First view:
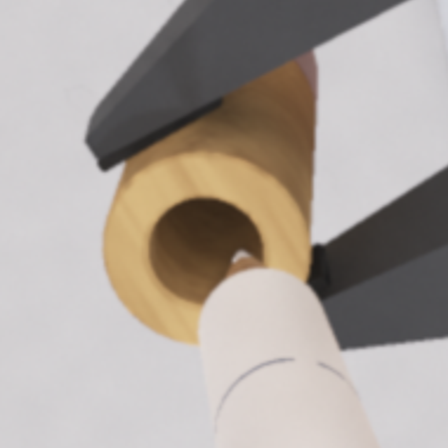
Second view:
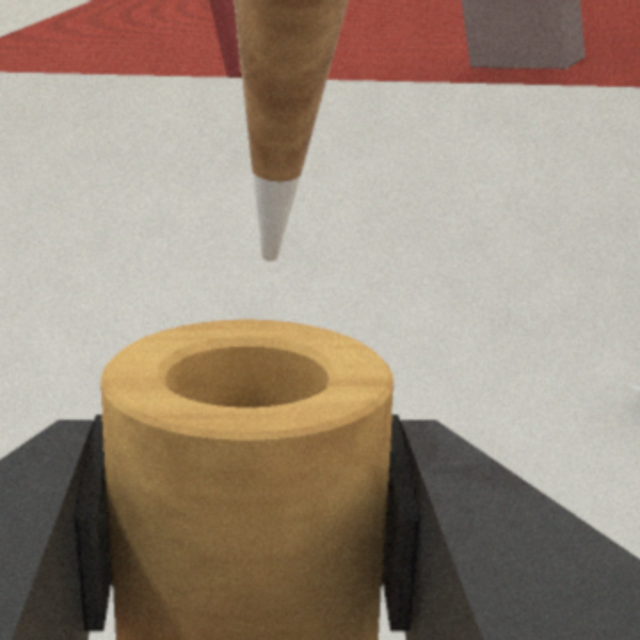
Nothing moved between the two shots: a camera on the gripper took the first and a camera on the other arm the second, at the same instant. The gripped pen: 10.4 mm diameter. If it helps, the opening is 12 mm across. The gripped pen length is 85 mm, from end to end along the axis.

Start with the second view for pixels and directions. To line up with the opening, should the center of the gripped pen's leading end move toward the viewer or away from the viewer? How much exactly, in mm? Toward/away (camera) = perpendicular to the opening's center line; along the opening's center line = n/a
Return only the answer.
away, 5.7 mm
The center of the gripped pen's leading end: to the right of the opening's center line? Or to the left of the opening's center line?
right
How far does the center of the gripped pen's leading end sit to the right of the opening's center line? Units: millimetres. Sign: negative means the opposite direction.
+1.5
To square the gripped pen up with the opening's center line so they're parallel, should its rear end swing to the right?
no
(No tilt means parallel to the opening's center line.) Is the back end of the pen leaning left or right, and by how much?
Right, 4°
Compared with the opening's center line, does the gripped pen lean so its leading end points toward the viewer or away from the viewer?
away
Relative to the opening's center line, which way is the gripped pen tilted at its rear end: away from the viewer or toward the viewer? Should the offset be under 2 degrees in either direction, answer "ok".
toward
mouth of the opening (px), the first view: (205, 254)
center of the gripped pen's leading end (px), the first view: (241, 256)
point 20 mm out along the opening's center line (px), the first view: (189, 338)
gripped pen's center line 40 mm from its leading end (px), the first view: (280, 393)
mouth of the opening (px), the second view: (247, 369)
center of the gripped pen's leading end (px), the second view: (269, 257)
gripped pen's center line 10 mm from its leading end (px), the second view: (281, 109)
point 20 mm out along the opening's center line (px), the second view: (247, 89)
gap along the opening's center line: 10.4 mm
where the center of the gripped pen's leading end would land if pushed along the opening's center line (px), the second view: (268, 402)
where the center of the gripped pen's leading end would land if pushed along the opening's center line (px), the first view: (247, 216)
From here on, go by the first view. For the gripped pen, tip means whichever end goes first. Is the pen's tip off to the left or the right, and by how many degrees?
The left, 6°
